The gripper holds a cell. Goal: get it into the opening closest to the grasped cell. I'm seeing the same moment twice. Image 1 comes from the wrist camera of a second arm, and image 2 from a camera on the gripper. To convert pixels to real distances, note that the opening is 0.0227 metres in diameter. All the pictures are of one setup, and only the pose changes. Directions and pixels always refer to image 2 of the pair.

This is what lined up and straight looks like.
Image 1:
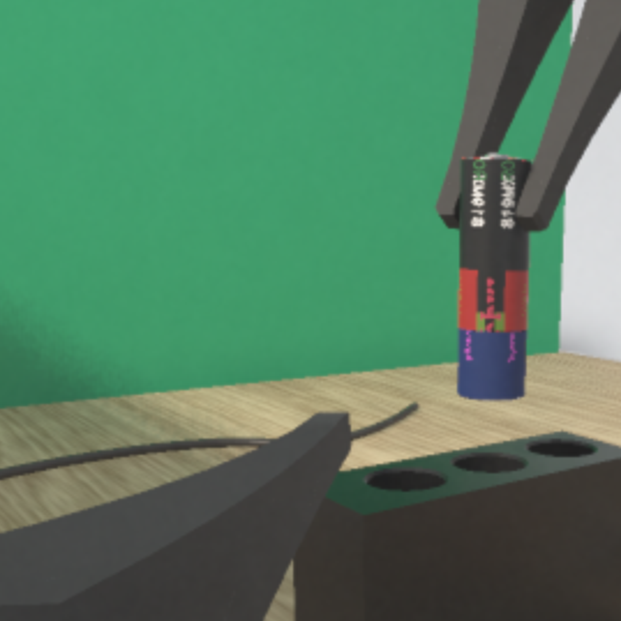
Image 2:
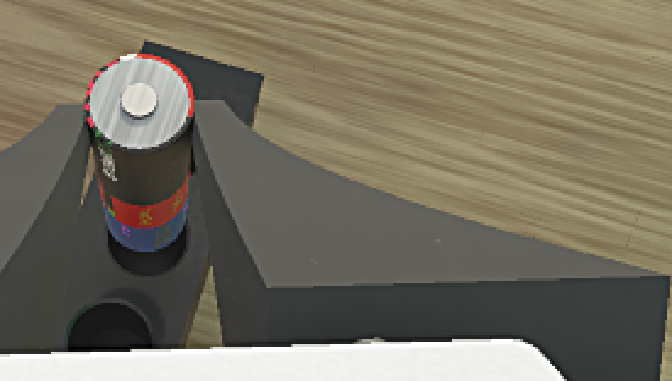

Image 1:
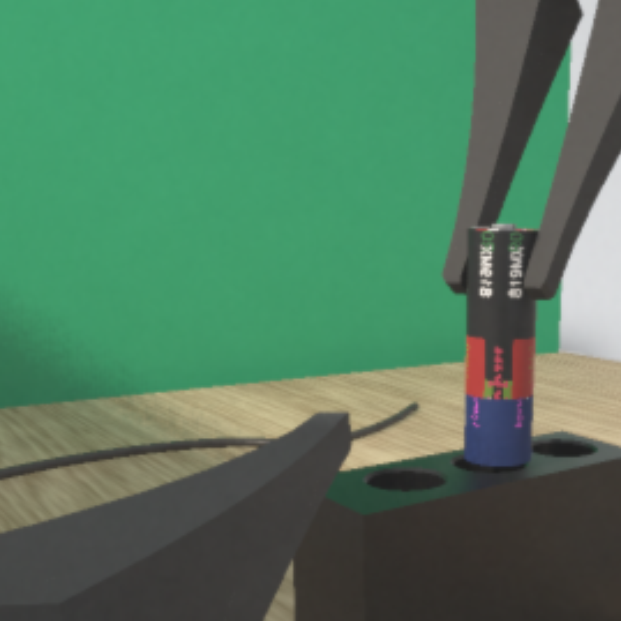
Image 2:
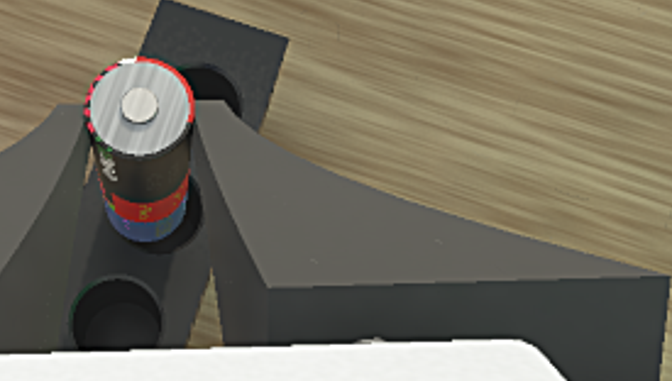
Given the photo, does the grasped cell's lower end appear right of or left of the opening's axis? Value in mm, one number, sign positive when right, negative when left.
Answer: -4

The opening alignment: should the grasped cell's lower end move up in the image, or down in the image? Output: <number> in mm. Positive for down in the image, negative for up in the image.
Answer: 1

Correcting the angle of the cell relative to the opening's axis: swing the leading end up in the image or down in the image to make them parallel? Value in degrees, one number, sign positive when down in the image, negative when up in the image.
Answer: 0
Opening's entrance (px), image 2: (159, 208)
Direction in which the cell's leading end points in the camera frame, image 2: [0.00, 0.35, 0.94]
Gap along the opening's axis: 2 mm

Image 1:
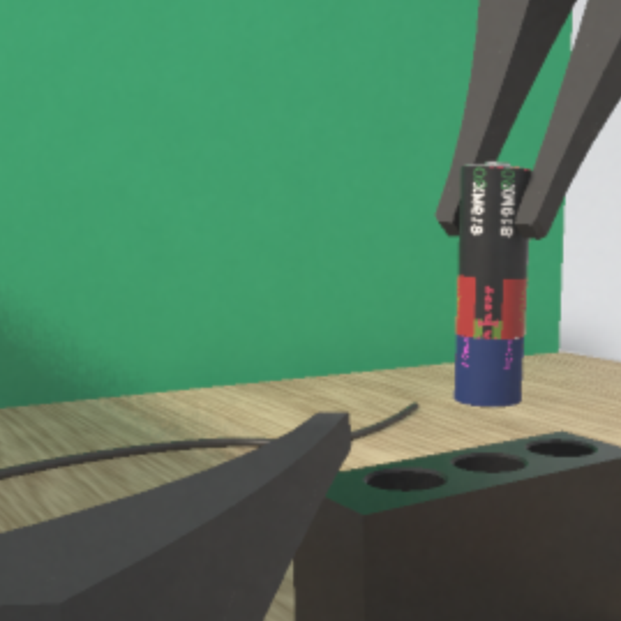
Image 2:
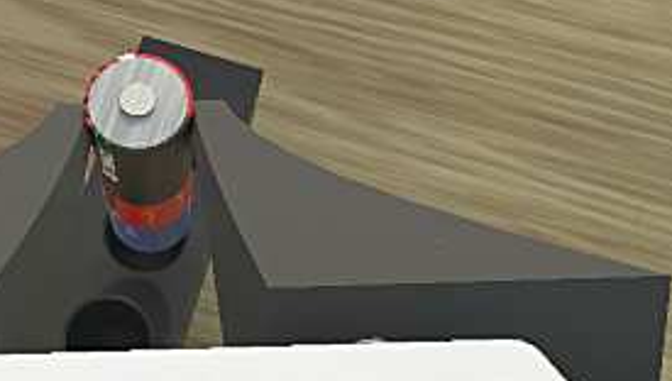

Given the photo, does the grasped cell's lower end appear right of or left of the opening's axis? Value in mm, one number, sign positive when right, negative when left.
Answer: 2

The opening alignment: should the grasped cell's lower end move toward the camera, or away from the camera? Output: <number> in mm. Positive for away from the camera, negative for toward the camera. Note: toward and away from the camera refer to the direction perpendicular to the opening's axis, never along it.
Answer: 1

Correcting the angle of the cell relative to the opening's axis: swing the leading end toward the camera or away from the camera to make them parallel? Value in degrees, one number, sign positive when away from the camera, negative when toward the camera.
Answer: 0
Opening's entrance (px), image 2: (145, 231)
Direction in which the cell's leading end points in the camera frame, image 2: [0.02, 0.40, 0.92]
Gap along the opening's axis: 19 mm

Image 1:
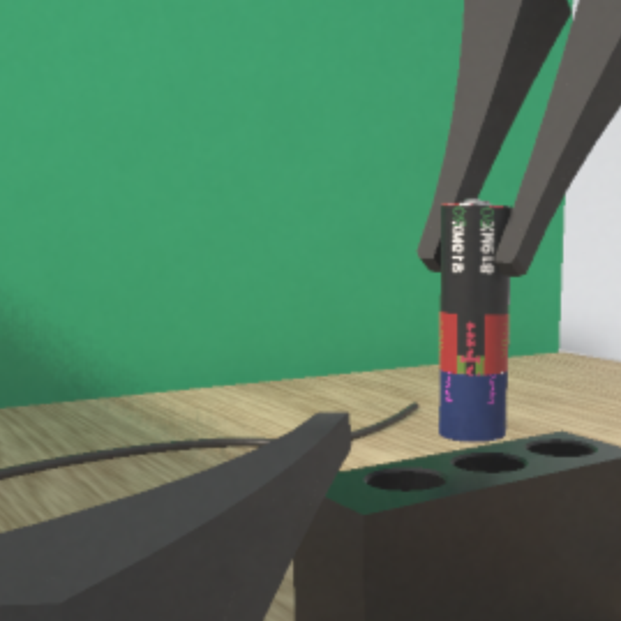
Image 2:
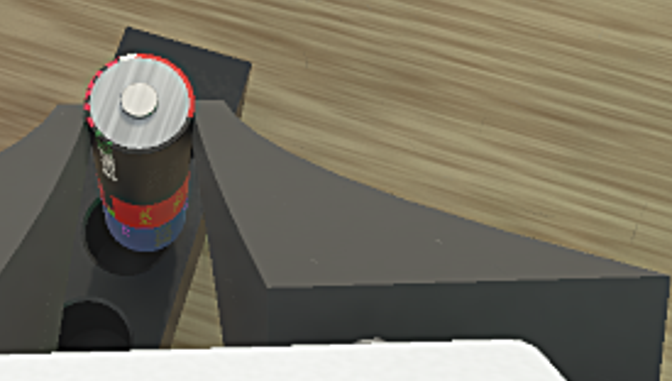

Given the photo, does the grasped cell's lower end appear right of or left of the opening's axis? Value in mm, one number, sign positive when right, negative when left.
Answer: 5

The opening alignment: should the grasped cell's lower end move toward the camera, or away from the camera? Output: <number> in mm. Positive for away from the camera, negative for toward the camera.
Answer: -2

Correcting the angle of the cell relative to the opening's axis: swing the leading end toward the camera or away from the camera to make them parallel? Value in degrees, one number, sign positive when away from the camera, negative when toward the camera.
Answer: 0
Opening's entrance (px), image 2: (127, 230)
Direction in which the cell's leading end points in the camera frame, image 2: [0.00, 0.40, 0.92]
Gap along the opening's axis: 8 mm

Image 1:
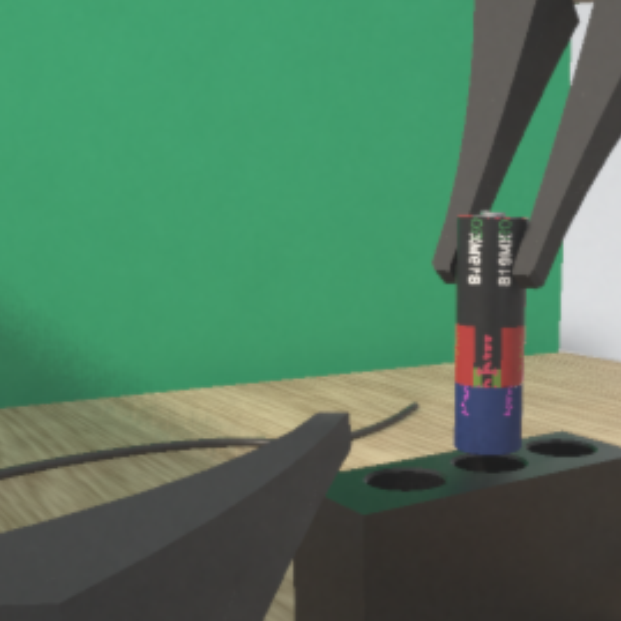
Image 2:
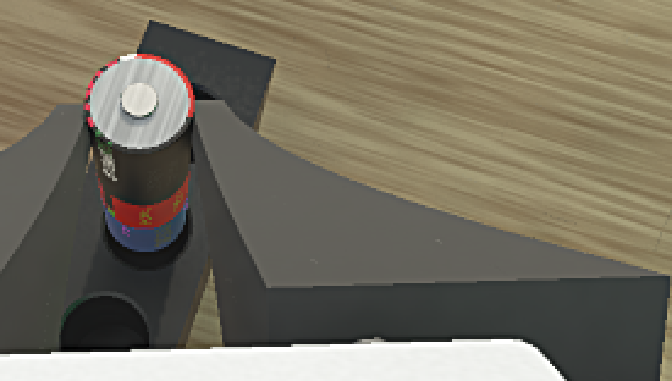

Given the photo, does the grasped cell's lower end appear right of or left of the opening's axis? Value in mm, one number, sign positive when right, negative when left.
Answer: 0

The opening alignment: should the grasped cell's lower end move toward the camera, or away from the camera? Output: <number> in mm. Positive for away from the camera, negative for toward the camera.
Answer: -2

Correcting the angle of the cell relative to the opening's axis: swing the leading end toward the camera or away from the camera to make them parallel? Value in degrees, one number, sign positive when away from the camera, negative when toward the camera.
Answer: 0
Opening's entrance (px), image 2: (147, 225)
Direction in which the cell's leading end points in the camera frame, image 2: [0.00, 0.40, 0.92]
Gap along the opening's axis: 5 mm

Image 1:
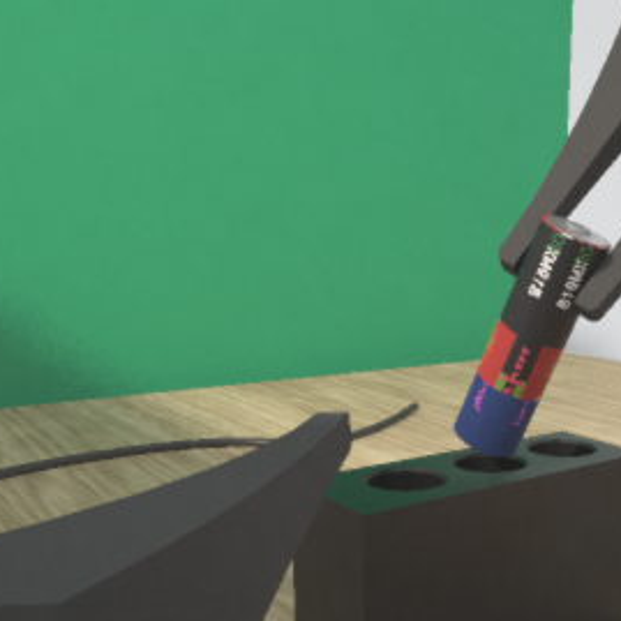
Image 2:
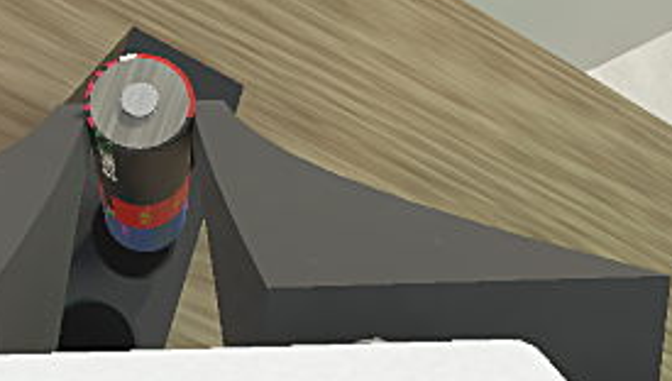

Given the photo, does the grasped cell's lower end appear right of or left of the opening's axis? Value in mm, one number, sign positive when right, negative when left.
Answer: 0

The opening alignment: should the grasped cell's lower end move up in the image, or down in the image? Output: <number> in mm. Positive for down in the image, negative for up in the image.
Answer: 3

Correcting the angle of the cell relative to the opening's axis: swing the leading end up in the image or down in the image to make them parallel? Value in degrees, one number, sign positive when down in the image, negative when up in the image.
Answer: -1
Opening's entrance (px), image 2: (133, 233)
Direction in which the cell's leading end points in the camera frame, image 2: [0.00, 0.40, 0.92]
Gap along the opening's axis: 8 mm
